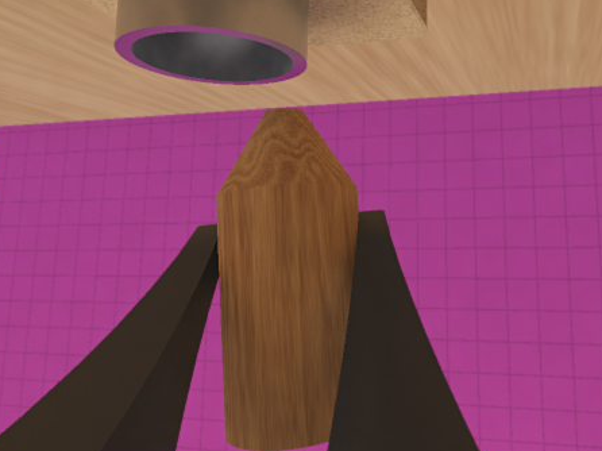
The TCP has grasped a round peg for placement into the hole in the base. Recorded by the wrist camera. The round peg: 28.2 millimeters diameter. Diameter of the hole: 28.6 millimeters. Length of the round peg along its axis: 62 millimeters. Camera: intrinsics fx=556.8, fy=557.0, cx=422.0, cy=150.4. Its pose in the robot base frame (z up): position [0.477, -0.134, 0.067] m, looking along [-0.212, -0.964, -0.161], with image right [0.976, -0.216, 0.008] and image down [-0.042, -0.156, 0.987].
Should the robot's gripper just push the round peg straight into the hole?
Not yet. Tilt the round peg's rear end 5° left, pivoting on its tip. Move the round peg 13 mm left and 10 mm closer to the camera. Then guide it straight in.
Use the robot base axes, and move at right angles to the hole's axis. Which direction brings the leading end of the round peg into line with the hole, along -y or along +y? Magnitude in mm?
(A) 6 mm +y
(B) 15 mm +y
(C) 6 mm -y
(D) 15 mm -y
B
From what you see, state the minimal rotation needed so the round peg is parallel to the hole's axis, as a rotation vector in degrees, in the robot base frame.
[-3, -4, 0]
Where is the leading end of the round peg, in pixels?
[284, 112]
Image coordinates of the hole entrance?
[216, 59]
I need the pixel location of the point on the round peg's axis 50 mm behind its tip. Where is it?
[297, 357]
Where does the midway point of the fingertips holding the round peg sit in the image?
[294, 224]
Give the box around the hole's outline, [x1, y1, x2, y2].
[131, 31, 293, 81]
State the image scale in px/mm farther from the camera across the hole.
1.7
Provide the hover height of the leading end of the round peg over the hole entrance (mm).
7 mm
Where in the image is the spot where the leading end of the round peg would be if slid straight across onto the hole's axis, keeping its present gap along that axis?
[214, 95]
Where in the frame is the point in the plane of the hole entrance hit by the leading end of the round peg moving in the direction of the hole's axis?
[285, 80]
